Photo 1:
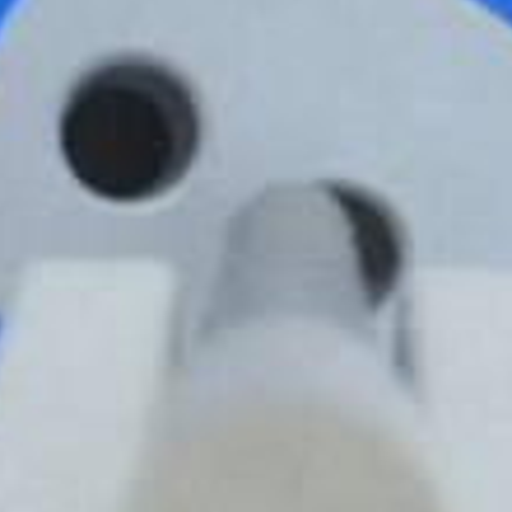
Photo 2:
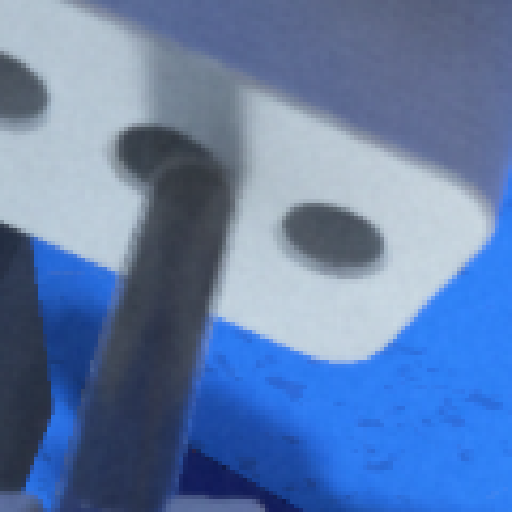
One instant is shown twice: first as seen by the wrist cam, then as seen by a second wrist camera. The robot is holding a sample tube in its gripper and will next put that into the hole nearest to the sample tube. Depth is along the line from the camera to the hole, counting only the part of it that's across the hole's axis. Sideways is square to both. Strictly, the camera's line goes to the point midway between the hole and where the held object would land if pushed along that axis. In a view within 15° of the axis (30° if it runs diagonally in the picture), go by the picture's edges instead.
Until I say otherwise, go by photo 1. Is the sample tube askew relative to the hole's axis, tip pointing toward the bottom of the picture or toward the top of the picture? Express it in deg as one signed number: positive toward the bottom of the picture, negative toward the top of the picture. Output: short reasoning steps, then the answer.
Tip at (291, 241)
50 mm back along its center line: (285, 459)
If it were straight, that would be at (491, 289)
The difference has a component of 170.2 px toward the bottom of the picture
At about 26.23 px/mm, that's 170.2 / 26.23 = 6.5 mm
Its tail end leans asin(6.5 / 50) = 7° that way, so its tip points toward the top of the picture
=> -7
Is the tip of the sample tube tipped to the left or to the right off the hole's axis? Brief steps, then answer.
Tip at (291, 241)
50 mm back along its center line: (285, 459)
If it were straight, that would be at (491, 289)
The difference has a component of 200.1 px to the left
At about 25.56 px/mm, that's 200.1 / 25.56 = 7.8 mm
Its tail end leans asin(7.8 / 50) = 9° that way, so its tip points to the right
=> Right
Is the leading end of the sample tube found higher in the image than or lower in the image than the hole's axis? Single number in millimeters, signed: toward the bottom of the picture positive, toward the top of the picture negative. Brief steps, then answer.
Tip at (291, 241), hole at (334, 260)
Gap along the axis ≈ 1.0 mm
Pushed straight in, it lands at (288, 241)
Its miss has a component of 19.1 px toward the top of the picture
Scale that way ≈ 14.12 px/mm
Offset = 19.1 / 14.12 = 1.4 mm
=> -1.4
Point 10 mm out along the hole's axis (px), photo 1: (362, 267)
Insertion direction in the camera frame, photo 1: [-0.16, -0.14, 0.98]
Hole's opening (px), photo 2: (163, 166)
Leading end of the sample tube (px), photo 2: (197, 186)
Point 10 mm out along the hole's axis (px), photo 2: (127, 252)
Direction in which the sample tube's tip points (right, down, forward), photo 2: [0.01, -0.77, 0.64]
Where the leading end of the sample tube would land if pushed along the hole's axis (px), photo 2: (200, 178)
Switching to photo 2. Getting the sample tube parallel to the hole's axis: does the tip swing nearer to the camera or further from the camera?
Nearer
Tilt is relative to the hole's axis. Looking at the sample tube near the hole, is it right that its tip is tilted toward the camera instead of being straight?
No
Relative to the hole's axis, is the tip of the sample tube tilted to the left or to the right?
Left
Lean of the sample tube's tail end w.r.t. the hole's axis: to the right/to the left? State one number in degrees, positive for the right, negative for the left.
4
